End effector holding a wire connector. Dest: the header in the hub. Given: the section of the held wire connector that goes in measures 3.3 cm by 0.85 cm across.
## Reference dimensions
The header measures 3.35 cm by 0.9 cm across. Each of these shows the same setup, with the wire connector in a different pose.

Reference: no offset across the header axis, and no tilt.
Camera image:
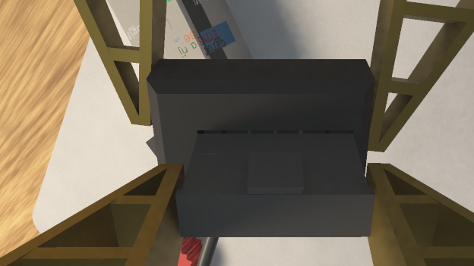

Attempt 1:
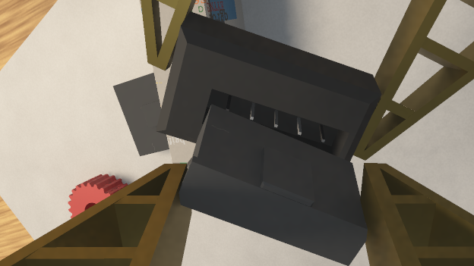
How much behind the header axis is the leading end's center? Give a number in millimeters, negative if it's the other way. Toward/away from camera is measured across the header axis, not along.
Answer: 0.0
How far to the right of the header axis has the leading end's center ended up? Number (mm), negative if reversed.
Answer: 0.0
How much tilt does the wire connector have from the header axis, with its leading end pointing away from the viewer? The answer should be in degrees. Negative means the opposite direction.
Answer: -1
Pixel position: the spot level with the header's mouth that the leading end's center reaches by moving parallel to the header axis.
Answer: (276, 128)

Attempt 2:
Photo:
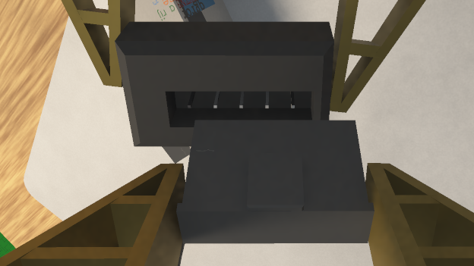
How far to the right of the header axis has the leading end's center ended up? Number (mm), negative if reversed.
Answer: +7.9
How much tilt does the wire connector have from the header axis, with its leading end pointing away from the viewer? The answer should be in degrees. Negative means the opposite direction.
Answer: -12
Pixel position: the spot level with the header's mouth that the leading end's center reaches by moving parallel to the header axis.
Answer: (275, 110)

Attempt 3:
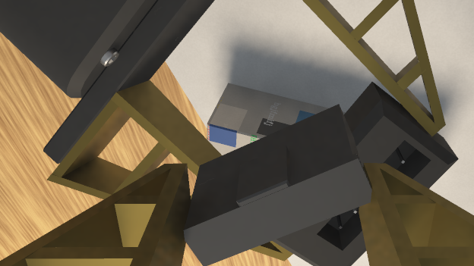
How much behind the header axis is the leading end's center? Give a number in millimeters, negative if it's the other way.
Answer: -23.4
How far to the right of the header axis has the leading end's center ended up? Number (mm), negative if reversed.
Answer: -19.9
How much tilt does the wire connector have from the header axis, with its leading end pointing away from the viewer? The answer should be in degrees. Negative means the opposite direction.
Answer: -2
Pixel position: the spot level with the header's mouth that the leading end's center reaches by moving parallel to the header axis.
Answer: (275, 130)

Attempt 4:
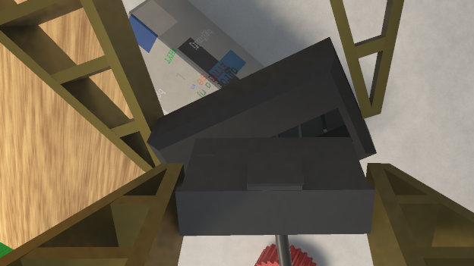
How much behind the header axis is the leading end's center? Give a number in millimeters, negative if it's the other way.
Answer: -2.9
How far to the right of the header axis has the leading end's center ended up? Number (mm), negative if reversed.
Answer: -1.0
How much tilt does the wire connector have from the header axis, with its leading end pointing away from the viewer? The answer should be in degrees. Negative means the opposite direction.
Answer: +4
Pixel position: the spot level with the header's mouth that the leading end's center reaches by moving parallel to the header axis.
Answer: (273, 142)

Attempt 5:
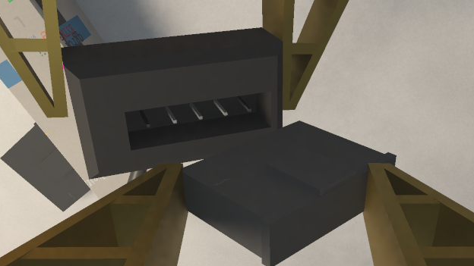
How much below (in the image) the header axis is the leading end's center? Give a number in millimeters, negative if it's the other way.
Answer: +3.5
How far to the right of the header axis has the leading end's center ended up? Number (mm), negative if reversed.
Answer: +4.2
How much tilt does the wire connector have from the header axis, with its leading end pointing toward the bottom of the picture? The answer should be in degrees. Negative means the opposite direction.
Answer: 0
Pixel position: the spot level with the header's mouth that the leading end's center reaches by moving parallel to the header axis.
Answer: (221, 131)
